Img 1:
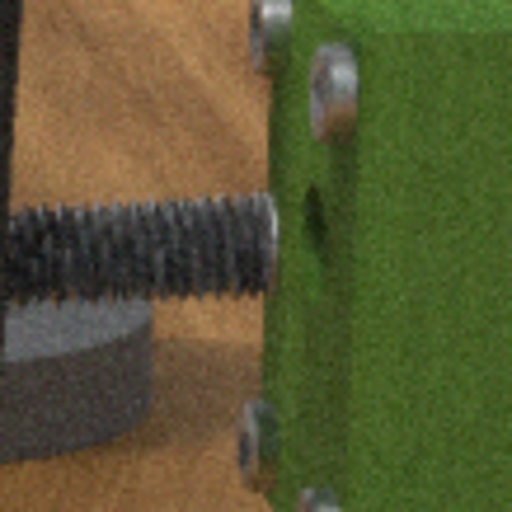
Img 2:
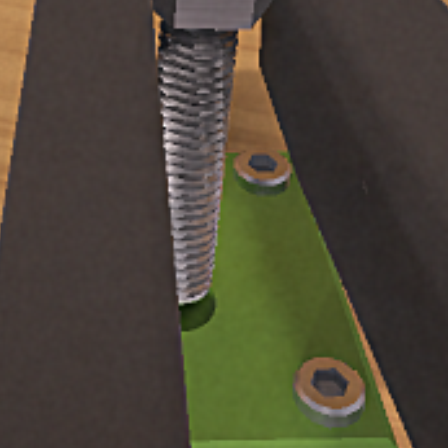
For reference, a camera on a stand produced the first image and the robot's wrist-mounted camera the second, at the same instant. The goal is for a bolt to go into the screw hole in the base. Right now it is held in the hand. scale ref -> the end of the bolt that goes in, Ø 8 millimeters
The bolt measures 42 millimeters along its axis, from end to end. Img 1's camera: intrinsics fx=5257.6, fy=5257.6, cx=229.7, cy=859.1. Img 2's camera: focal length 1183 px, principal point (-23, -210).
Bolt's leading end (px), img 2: (175, 278)
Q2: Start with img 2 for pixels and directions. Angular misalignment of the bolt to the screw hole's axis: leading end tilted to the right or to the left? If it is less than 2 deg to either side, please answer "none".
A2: Left
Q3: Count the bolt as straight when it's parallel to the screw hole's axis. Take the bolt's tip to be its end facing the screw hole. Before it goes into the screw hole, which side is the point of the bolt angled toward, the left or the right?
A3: It's angled toward the left.
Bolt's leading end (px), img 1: (273, 245)
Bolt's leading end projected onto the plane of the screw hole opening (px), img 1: (313, 244)
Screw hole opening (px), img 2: (174, 298)
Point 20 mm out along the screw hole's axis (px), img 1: (38, 249)
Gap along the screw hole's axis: 2.9 mm
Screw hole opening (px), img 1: (313, 244)
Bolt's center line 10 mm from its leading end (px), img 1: (135, 251)
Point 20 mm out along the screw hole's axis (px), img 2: (177, 152)
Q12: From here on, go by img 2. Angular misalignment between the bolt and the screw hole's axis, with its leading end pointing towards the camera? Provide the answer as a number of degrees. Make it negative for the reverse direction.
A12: 3.1
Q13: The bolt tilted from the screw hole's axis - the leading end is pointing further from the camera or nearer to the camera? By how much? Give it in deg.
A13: 3.1 deg nearer
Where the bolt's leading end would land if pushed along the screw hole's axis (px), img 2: (174, 299)
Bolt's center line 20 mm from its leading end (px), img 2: (189, 124)
